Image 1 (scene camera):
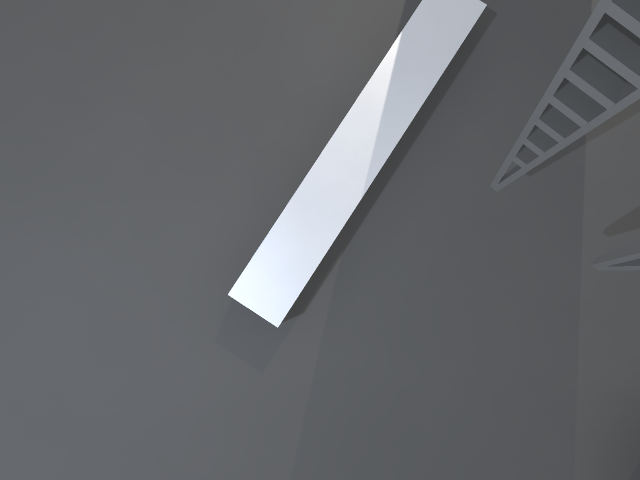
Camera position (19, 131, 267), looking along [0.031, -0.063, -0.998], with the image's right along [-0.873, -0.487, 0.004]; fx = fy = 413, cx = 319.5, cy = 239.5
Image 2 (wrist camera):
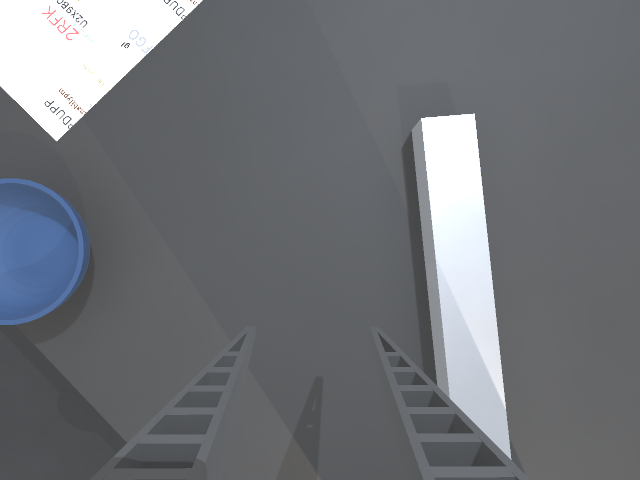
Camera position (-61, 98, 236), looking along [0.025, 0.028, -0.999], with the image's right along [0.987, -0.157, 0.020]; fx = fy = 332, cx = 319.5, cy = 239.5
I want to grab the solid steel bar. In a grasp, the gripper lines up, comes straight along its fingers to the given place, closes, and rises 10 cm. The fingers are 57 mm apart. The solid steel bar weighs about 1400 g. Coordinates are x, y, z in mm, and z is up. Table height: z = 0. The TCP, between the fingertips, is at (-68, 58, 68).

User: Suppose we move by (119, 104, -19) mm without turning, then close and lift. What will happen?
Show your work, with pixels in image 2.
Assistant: Open fingertips: (439, 107) and (537, 108)
Their height above the table: 49 mm
Way in: clear.
Between the pads: nothing. They close 28 mm short of it.
Answer: The fingers miss it, and close on air.

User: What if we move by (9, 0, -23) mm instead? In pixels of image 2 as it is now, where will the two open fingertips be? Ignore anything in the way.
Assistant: (278, 317) and (377, 318)

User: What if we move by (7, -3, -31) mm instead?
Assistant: (276, 320) and (372, 320)
